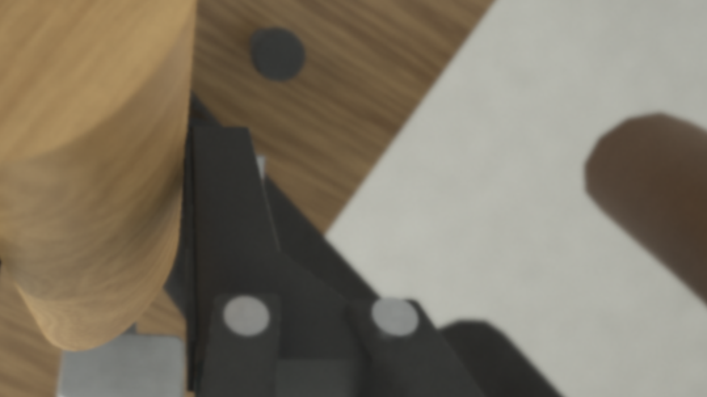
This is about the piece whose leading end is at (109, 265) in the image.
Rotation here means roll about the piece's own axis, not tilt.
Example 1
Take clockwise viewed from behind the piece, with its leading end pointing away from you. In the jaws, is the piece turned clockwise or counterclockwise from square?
Clockwise

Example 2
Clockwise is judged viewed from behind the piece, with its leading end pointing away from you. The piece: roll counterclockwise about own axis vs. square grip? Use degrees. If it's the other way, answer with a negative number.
-32

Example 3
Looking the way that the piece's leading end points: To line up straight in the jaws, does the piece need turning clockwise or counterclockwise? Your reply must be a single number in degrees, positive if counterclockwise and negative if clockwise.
32

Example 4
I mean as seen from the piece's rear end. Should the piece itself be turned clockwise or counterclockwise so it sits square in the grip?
Counterclockwise
